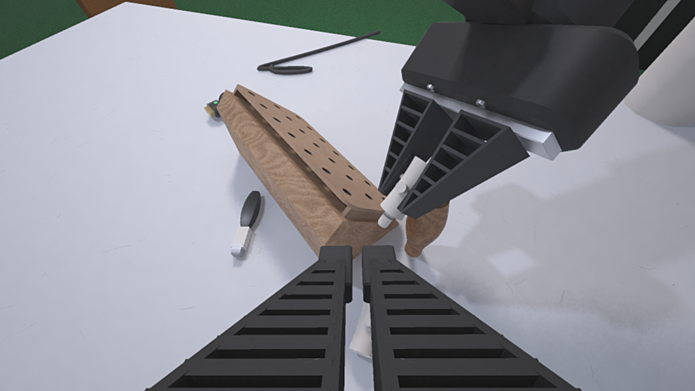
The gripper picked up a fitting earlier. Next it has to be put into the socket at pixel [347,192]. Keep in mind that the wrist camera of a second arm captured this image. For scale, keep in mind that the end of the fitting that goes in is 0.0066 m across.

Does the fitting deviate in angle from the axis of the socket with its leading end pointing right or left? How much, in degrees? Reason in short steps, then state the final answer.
Leading end at (381, 225)
30 mm back along its center line: (411, 185)
If it were straight, that would be at (413, 187)
The difference has a component of 2.7 px left
At about 1.75 px/mm, that's 2.7 / 1.75 = 1.5 mm
Its rear end leans asin(1.5 / 30) = 3° that way, so its leading end points right
Answer: 3 deg right
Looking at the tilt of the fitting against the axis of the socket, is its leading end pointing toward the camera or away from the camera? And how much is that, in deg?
2 deg toward
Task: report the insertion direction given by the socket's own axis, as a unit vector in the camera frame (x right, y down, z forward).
[-0.58, 0.77, 0.27]
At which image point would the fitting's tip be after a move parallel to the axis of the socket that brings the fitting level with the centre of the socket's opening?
(380, 226)
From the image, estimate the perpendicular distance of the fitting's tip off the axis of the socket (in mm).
33.5
